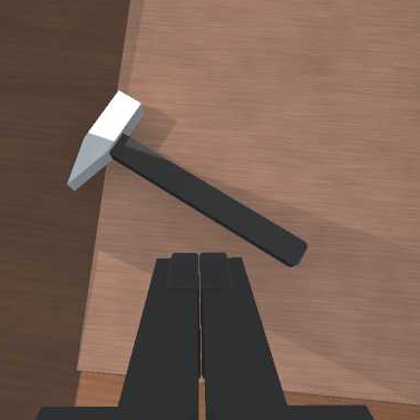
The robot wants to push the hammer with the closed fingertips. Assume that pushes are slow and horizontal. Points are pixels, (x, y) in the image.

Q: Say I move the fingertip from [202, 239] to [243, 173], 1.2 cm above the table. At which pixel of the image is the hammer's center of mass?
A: [118, 142]

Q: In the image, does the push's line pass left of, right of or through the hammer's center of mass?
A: Right of it

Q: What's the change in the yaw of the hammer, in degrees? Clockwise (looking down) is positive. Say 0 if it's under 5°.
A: -26
